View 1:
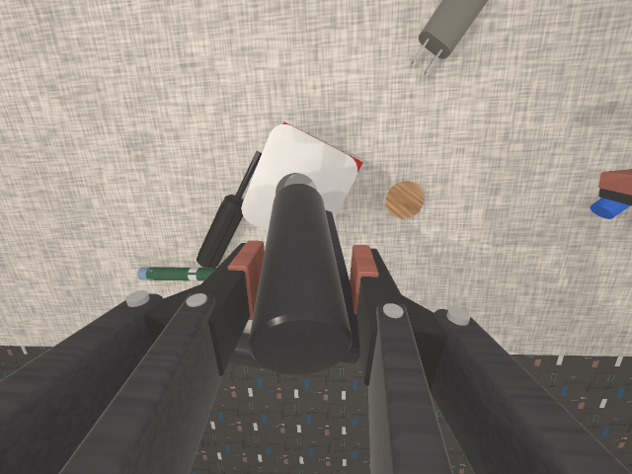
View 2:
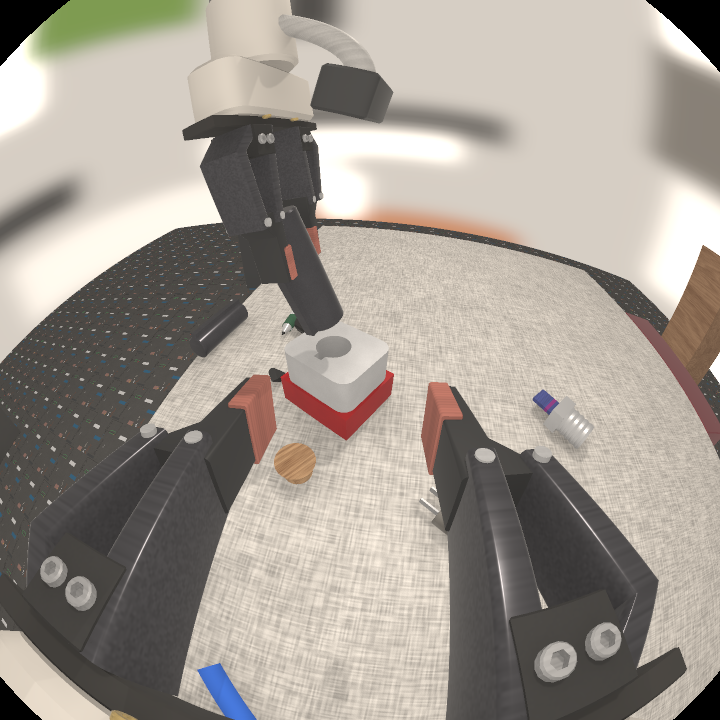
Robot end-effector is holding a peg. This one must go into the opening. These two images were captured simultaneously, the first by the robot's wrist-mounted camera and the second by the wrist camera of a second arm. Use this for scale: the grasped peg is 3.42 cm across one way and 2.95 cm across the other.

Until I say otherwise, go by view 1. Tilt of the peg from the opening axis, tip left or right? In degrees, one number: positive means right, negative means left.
-8

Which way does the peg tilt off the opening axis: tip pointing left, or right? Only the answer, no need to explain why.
Left
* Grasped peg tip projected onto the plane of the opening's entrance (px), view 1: (304, 200)
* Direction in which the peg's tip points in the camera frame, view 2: [0.32, 0.65, 0.69]

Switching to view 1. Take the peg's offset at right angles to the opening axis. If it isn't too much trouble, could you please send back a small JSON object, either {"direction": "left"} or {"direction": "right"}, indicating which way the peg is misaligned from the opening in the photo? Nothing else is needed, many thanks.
{"direction": "right"}

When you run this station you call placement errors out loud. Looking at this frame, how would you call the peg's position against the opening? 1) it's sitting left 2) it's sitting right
2

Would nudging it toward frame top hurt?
No

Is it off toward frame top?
No
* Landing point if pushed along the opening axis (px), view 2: (327, 349)
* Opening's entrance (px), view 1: (296, 194)
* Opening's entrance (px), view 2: (333, 346)
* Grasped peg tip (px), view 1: (298, 206)
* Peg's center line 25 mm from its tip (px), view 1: (299, 229)

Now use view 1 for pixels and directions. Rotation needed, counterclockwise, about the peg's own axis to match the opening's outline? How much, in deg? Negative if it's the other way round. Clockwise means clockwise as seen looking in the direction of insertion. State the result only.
-4

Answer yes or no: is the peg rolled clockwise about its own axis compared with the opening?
No
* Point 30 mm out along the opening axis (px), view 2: (332, 315)

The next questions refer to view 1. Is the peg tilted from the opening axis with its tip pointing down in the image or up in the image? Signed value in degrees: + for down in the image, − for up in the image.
-18

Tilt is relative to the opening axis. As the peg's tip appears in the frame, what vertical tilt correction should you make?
Tip tilted down
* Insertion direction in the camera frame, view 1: [0.07, -0.27, 0.96]
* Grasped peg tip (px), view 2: (325, 319)
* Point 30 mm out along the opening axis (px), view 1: (288, 200)
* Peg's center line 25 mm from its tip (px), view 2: (312, 293)

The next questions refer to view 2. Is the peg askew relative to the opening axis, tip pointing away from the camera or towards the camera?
Away

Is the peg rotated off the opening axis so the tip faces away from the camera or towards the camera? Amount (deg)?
2° away

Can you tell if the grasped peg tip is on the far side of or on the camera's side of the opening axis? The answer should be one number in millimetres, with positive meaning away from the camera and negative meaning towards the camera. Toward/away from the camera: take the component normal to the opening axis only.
-4.2

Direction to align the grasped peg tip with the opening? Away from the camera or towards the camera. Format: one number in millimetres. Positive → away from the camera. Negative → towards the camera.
+4.2
